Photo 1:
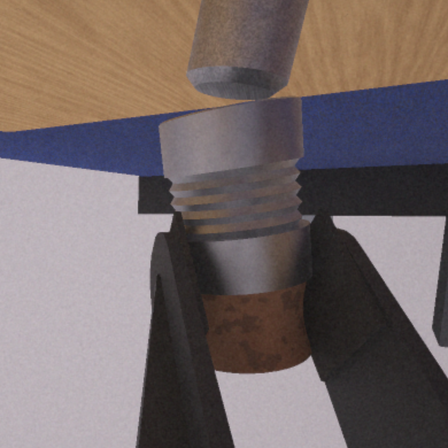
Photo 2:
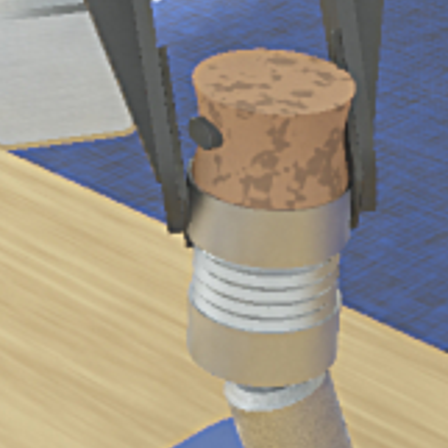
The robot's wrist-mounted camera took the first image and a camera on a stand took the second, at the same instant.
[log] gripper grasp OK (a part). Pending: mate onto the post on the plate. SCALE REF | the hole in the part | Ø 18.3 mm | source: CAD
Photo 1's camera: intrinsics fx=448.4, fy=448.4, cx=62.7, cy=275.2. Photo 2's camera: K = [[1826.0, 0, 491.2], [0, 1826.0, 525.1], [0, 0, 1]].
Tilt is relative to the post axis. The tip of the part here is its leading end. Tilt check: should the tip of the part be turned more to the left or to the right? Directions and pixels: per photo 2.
right
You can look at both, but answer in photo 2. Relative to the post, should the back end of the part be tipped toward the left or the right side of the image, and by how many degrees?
Toward the left side, 18 degrees
